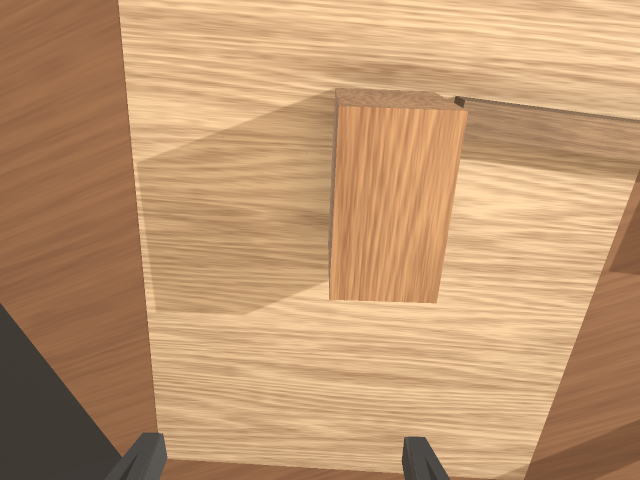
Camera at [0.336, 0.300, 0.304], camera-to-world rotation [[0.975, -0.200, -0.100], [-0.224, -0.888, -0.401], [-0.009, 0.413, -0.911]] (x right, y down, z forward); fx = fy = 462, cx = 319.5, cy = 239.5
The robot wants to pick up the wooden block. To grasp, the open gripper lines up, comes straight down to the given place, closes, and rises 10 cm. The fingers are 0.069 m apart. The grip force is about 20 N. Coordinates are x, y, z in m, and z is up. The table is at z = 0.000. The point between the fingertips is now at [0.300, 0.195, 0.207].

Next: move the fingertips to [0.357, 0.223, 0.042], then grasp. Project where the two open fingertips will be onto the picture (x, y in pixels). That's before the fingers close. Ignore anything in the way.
[328, 164] and [447, 165]

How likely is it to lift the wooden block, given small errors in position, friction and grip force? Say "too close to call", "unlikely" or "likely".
likely

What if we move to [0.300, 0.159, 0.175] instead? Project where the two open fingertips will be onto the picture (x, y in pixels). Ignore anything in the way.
[225, 444] and [404, 446]

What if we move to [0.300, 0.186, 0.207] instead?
[176, 467] and [407, 470]

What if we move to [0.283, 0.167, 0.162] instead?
[184, 410] and [353, 413]

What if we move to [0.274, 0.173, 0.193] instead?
[129, 470] and [329, 473]

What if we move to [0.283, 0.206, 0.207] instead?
[94, 427] and [335, 431]

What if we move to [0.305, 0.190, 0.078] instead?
[251, 258] and [376, 260]

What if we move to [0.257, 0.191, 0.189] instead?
[67, 429] and [270, 432]
